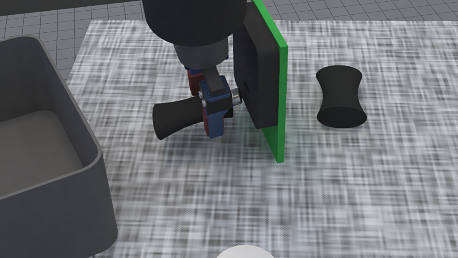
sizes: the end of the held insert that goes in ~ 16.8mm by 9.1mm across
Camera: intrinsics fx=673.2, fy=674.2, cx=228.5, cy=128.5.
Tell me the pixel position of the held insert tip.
[240, 95]
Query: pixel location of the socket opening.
[246, 88]
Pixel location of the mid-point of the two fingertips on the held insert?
[206, 109]
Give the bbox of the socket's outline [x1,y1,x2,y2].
[243, 79, 249, 98]
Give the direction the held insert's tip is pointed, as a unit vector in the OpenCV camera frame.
[0.94, -0.29, -0.18]
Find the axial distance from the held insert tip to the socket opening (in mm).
5.3 mm
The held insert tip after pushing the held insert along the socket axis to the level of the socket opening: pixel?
[247, 94]
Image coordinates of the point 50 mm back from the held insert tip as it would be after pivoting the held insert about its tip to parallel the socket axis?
[177, 106]
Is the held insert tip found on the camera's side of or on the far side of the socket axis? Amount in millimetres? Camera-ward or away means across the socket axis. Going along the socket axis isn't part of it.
Hard to tell from this view: somewhere between 11.0 mm to the camera's side and 5.0 mm to the far side. A closer look or another angle would help.
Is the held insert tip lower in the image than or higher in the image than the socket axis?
lower
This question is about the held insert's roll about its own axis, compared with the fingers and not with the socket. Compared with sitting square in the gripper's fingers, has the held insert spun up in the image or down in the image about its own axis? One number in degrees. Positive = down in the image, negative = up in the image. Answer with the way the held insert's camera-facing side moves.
-25
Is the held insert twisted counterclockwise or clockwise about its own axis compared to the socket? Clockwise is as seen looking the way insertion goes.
counterclockwise
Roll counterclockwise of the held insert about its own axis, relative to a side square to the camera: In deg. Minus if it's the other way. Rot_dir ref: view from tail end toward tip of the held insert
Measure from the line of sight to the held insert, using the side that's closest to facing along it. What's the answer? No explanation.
-30
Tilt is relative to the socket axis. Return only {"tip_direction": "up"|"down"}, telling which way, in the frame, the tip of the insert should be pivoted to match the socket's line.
{"tip_direction": "down"}
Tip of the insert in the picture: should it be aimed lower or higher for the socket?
lower
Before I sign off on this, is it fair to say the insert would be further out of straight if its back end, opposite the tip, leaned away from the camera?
Yes
